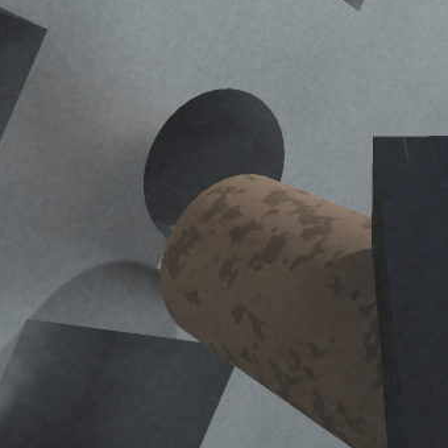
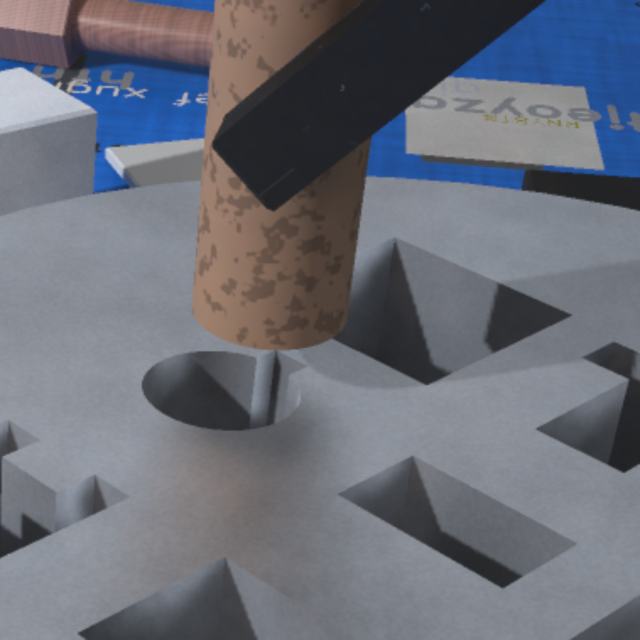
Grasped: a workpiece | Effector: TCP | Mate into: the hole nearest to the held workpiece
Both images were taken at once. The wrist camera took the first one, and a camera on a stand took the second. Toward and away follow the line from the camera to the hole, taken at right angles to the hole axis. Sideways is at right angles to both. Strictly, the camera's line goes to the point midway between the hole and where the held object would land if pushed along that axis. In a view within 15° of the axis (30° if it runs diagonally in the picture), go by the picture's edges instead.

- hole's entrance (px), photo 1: (219,171)
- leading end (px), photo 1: (237,258)
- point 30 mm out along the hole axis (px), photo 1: (350,234)
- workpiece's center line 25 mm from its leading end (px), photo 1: (354,320)
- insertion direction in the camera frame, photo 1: [-0.70, -0.30, 0.65]
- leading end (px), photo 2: (269,310)
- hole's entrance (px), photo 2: (221,389)
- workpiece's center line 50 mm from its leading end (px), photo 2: (299,22)
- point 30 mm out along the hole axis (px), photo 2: (237,225)
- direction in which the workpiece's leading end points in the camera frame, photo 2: [0.01, 0.81, 0.59]
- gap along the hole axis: 11.3 mm
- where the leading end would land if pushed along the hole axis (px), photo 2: (262,369)
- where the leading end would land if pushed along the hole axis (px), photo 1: (195,232)
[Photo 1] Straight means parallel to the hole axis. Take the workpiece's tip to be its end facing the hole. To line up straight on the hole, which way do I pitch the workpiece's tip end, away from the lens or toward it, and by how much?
Toward the lens, 2°
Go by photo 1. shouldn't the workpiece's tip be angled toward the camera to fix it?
yes
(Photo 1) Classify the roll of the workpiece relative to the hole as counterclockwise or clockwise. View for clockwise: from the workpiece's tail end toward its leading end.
counterclockwise
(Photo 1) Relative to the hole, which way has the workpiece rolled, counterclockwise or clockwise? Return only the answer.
counterclockwise
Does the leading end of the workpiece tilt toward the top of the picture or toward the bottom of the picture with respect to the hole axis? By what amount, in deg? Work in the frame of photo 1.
down, 2 degrees
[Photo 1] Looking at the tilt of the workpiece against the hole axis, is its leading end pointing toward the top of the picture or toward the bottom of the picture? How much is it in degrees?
down, 2 degrees
